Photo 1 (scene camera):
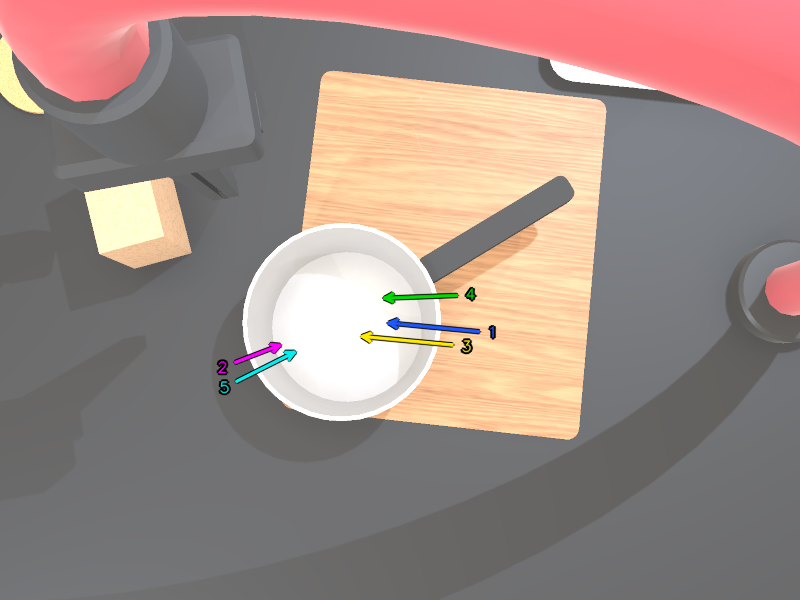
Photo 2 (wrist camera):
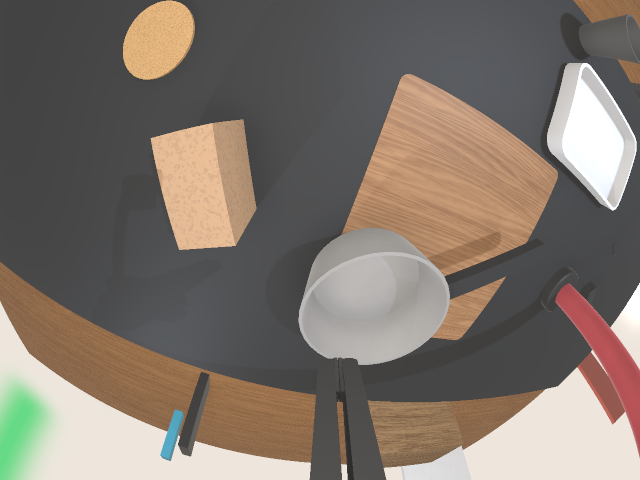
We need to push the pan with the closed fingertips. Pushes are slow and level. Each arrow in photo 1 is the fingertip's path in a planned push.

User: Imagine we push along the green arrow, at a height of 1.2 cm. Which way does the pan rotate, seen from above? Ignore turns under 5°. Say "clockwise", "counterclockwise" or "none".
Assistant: counterclockwise
